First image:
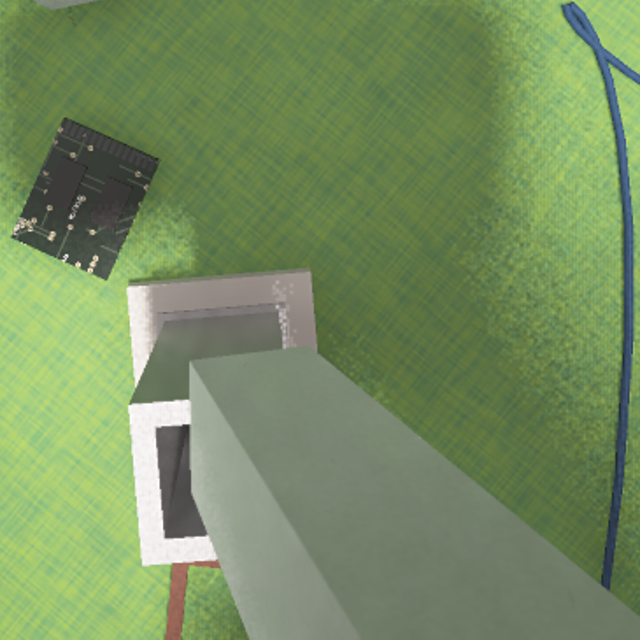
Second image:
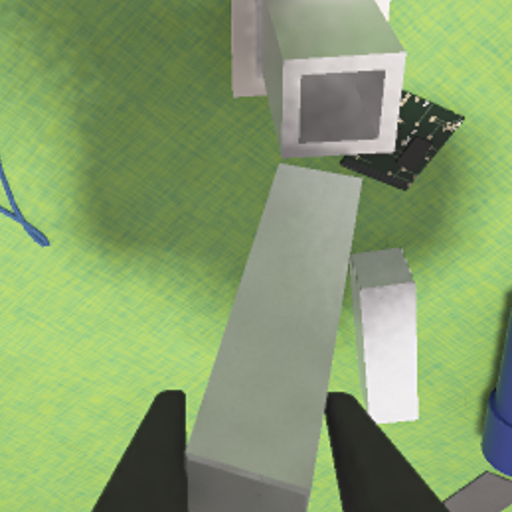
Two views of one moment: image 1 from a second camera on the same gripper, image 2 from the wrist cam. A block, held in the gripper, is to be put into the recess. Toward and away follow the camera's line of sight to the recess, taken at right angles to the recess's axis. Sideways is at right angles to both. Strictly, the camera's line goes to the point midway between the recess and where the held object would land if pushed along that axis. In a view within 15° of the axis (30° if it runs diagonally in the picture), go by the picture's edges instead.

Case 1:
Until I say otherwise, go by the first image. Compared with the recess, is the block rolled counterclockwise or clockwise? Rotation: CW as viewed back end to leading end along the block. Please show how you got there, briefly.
Across its leading end, its midline runs from (193, 423) to (304, 406)
Matched to the recess, that would run from (193, 427) to (304, 402)
So it's rolled about 4° clockwise
Answer: clockwise
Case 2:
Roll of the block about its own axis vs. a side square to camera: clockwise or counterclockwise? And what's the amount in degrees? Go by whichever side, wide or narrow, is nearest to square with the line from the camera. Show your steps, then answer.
Across its leading end, its midline runs from (193, 423) to (304, 406)
Square to the camera, that would run from (203, 455) to (295, 375)
So it's rolled about 34° clockwise
Answer: 34° clockwise
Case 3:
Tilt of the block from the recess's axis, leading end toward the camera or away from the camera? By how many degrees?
3° away
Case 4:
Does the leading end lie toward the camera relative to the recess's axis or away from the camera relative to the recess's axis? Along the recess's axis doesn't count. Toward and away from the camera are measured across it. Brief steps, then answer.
The first image: leading end at (250, 414), recess at (215, 478)
The second image: leading end at (315, 200), recess at (340, 107)
Let g be the gap along the axis, d the offset away from the first image's camera, and s the offset to the right in the first image
s ≈ 5.6 mm
In the first image it looks -10.0 mm out along the axis: 0.49 g + 0.87 d - 0.03 s = -10.0
In the second image it looks 21.0 mm out along the axis: 0.55 g - 0.73 d - 0.4 s = 21.0
Solving: g = 15.6 mm, d = -20.1 mm
Answer: toward
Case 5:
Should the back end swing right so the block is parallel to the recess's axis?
no
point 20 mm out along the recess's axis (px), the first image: (208, 548)
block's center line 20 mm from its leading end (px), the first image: (293, 474)
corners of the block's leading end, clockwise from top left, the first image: (192, 362), (303, 349), (305, 463), (194, 483)
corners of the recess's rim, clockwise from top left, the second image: (301, 74), (385, 69), (378, 139), (298, 143)
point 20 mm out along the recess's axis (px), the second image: (356, 149)
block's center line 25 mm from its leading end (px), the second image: (300, 264)
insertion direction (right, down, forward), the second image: [0.02, -0.55, 0.83]
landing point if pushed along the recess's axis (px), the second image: (306, 166)
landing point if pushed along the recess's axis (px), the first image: (250, 377)
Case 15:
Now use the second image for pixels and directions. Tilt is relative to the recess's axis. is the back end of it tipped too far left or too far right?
left
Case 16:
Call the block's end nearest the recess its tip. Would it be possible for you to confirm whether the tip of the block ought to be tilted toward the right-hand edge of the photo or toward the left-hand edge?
It ought to be tilted toward the left-hand edge.
